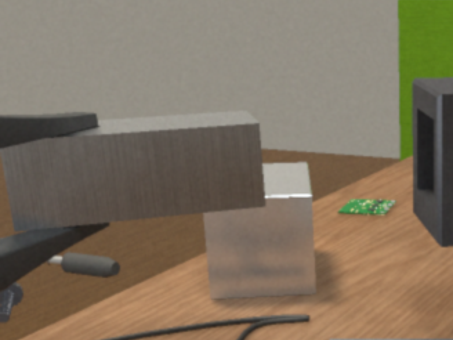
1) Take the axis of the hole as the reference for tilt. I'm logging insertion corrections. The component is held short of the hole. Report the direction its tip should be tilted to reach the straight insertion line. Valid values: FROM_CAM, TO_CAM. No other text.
TO_CAM
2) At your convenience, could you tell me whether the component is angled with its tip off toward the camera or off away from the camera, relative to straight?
Away
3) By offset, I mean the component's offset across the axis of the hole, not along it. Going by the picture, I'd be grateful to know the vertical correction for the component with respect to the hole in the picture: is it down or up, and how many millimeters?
Down, 2.9 mm
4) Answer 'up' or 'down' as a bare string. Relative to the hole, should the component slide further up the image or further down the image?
down
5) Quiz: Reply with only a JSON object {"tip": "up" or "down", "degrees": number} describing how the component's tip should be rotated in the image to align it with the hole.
{"tip": "down", "degrees": 2.6}
